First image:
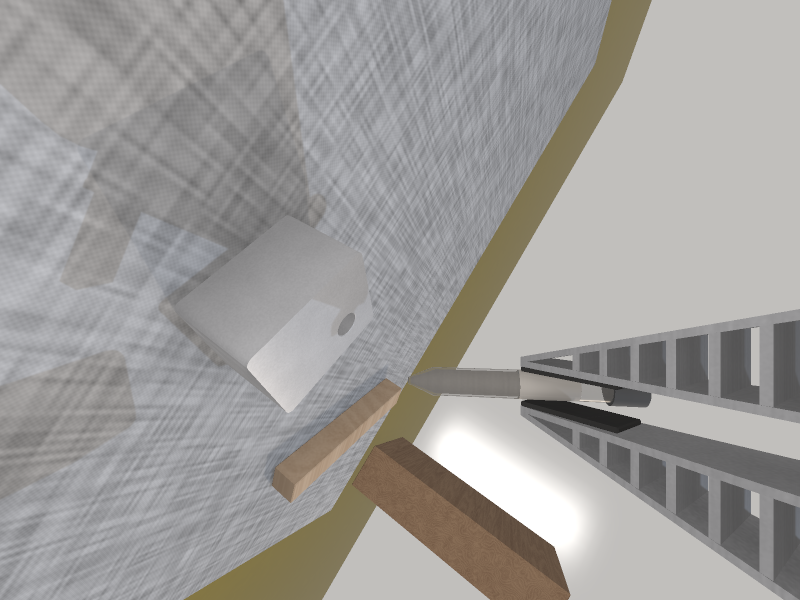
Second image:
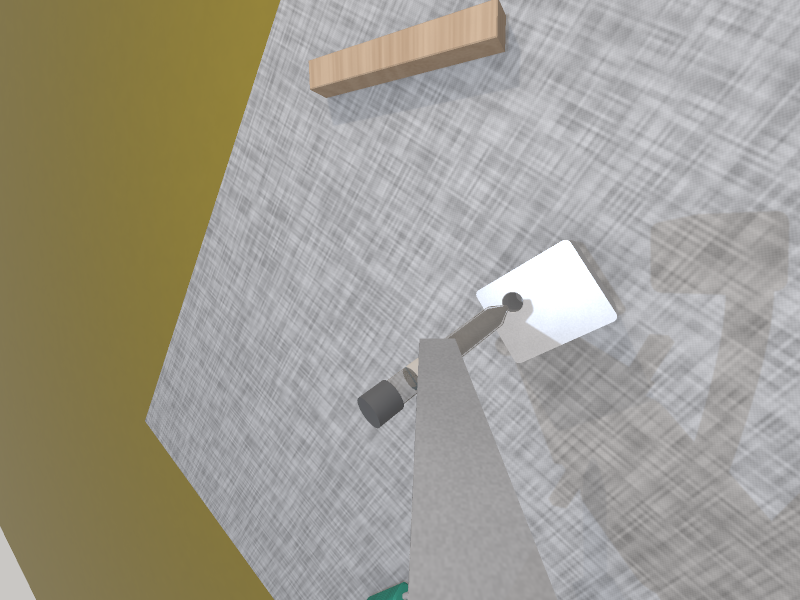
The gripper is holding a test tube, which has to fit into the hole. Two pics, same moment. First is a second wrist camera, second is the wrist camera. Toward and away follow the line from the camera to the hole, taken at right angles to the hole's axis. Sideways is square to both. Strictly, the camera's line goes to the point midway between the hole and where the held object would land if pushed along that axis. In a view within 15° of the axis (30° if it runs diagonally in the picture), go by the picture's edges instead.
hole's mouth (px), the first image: [347, 324]
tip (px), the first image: [408, 380]
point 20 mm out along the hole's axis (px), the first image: [387, 350]
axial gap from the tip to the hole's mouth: 33.2 mm
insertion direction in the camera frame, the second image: [0.48, -0.14, 0.86]
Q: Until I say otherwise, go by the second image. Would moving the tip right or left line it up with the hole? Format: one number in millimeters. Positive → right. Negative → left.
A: -4.4
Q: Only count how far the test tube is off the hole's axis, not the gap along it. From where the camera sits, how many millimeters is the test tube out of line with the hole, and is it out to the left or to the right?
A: 4.4 mm, to the right
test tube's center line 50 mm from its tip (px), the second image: [425, 369]
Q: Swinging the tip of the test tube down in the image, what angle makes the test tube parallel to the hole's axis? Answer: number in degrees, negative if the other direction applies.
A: +21
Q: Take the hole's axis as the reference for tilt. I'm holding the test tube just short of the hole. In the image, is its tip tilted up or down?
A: Up
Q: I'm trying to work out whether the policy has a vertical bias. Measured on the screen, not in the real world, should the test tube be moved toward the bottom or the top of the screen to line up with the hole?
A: Bottom
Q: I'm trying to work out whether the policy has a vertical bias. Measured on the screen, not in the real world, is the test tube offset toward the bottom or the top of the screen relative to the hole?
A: Top
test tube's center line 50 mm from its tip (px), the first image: [556, 385]
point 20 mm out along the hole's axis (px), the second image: [503, 308]
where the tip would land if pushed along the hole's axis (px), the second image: [521, 297]
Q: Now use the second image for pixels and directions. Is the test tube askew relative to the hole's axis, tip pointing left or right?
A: right
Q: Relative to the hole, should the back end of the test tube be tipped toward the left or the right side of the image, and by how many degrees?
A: Toward the right side, 21 degrees
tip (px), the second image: [506, 307]
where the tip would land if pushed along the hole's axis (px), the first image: [338, 334]
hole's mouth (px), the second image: [512, 302]
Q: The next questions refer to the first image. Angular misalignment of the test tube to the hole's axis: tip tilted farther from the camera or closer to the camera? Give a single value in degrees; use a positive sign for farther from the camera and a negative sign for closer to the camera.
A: -5
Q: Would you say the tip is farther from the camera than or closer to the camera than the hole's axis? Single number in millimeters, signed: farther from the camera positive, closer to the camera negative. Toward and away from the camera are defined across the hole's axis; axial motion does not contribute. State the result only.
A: -1.7
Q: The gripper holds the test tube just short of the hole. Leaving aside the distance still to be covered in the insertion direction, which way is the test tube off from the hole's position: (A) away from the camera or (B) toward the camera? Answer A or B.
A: B
